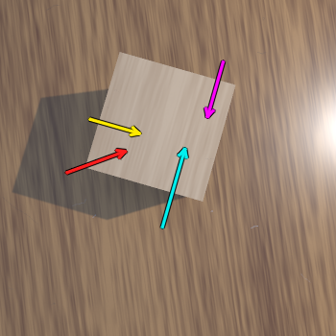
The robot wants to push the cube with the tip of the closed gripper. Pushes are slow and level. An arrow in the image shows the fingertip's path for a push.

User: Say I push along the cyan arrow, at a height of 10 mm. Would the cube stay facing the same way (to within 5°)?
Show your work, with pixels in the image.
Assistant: The push goes from (162, 227) to (184, 149).
In the image, it goes mostly up.
The center of mass is at (160, 134).
The push's line passes right of the center of mass.
Pushing up, right of the center of mass, turns it counterclockwise.
Answer: No
